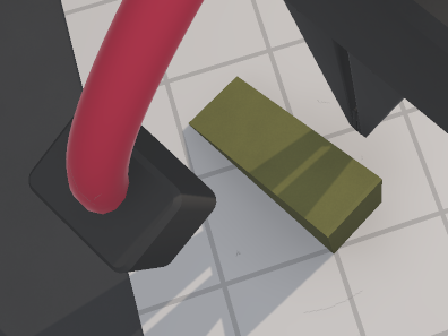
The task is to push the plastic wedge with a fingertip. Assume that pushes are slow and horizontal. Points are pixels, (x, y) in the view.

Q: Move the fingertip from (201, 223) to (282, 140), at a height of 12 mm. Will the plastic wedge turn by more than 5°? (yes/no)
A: yes
